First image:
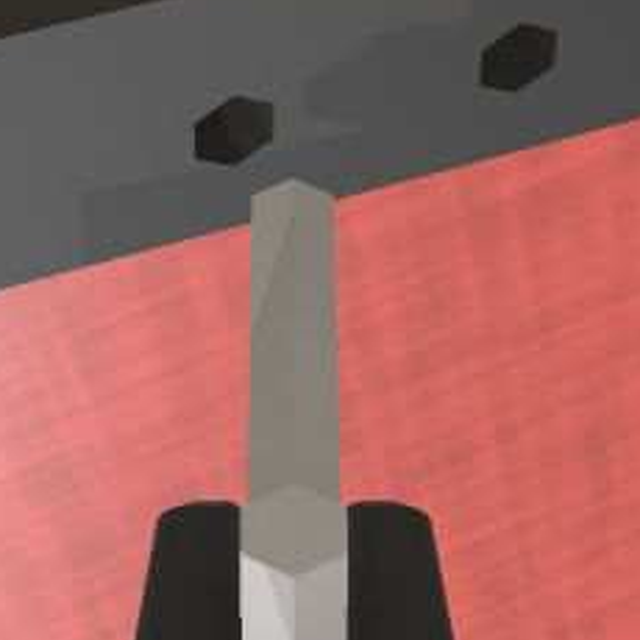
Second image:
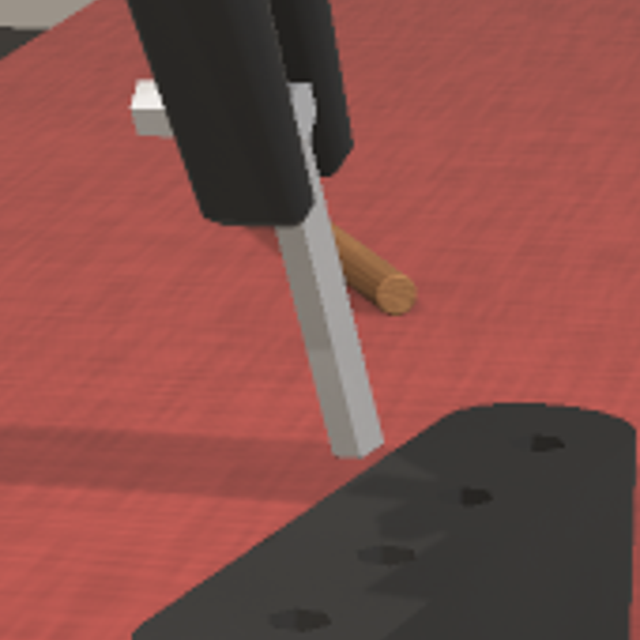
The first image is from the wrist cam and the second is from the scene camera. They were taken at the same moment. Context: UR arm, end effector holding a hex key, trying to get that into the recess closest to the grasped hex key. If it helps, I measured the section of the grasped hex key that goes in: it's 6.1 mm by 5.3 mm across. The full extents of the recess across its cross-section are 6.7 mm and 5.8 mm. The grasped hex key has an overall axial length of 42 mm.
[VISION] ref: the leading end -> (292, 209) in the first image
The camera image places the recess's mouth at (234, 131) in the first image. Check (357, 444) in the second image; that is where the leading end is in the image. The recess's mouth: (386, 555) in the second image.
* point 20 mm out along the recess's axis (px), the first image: (343, 336)
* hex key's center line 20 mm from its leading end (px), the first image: (293, 436)
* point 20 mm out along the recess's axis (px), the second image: (388, 365)
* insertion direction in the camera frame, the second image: [0.00, 0.95, 0.30]
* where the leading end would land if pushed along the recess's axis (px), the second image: (356, 551)
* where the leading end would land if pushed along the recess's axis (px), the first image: (232, 97)
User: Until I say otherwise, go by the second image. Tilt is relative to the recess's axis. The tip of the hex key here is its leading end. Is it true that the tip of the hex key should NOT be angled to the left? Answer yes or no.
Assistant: no
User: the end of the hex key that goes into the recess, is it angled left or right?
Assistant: right
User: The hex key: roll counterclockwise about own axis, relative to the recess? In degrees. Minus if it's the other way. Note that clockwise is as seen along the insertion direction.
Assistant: 0
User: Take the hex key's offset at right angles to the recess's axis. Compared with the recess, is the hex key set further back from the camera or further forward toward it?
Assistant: Further back
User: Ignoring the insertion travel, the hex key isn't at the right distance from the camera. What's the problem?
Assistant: It's too far from the camera.
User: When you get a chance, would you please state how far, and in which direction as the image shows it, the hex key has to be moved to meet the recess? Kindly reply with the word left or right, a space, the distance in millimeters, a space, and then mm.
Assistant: right 3.0 mm
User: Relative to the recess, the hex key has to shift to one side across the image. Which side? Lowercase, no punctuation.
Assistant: right
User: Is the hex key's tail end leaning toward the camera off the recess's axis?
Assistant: yes
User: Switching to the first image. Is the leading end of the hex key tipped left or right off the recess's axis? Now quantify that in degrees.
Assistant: 18° right
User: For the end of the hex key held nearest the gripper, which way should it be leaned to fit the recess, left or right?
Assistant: right
